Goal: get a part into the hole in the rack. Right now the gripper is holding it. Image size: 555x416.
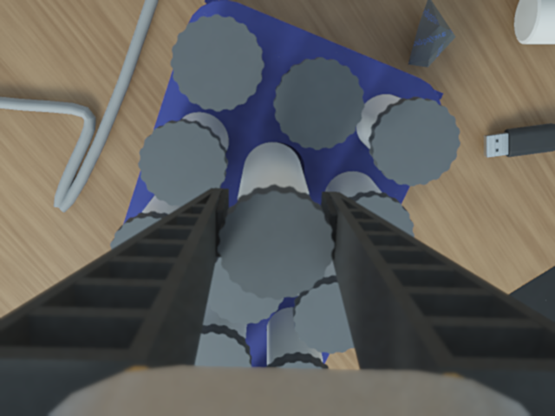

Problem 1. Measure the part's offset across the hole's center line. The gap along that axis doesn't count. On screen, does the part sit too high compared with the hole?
Yes

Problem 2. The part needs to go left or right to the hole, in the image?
Right

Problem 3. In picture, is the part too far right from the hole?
No
